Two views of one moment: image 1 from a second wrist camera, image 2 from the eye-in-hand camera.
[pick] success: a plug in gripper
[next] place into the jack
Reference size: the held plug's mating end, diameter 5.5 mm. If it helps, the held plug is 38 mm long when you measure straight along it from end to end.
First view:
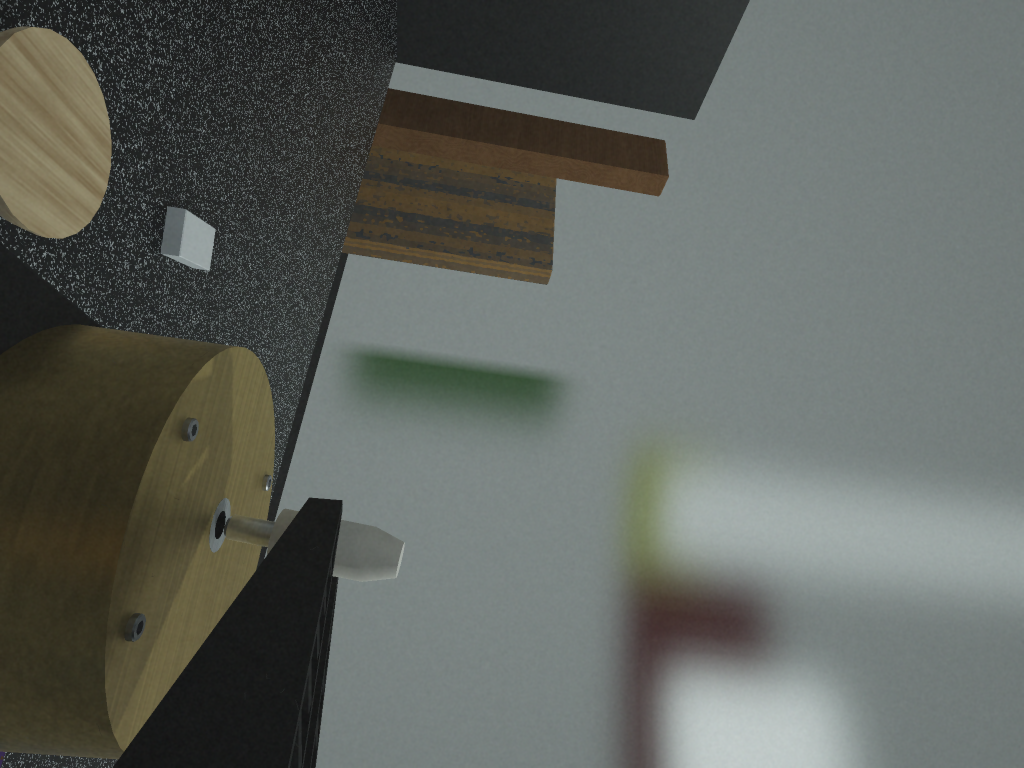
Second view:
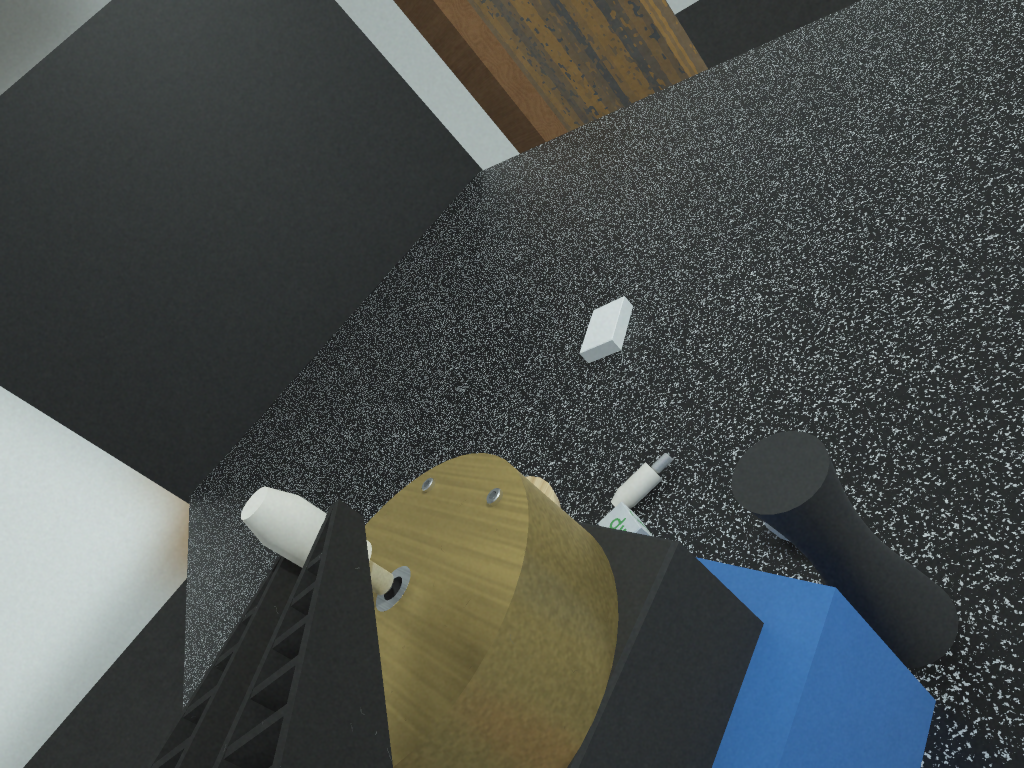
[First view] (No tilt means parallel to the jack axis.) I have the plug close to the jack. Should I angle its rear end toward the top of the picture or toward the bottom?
Top
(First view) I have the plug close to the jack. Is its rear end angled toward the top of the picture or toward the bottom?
Bottom
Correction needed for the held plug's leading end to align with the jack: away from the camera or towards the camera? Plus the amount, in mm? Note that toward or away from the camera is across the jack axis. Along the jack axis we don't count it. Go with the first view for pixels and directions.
0 mm
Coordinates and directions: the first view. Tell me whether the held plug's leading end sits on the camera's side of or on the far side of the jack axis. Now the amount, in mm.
0 mm
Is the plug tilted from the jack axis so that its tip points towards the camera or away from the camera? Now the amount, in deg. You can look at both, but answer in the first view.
away, 2°
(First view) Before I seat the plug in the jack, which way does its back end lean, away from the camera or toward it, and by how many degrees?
Toward the camera, by 2 degrees.
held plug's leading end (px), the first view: (227, 525)
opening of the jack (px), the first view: (220, 524)
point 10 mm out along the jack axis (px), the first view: (267, 529)
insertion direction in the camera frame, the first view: [-0.98, -0.14, -0.11]
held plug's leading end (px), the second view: (387, 585)
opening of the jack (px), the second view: (393, 588)
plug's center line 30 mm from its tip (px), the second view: (286, 522)
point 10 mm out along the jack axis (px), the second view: (361, 567)
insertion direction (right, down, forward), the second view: [0.65, 0.63, 0.43]
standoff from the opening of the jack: 2 mm
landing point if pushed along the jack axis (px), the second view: (392, 589)
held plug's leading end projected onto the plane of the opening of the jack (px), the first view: (219, 525)
